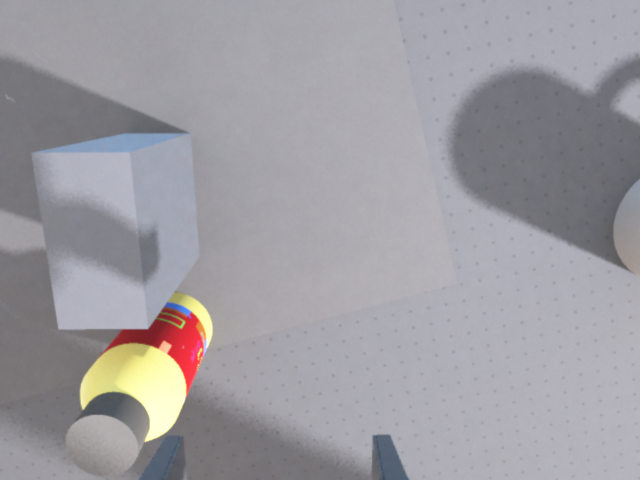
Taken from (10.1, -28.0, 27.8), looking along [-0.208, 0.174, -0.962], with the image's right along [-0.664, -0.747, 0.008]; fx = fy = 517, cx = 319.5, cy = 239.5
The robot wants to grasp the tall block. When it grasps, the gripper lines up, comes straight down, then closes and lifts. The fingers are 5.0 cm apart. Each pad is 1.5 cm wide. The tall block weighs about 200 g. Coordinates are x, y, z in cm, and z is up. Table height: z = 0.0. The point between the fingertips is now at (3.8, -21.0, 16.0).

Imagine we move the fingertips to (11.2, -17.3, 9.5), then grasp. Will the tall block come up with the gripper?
No

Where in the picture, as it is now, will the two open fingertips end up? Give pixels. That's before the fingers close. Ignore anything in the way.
(13, 269) and (149, 269)
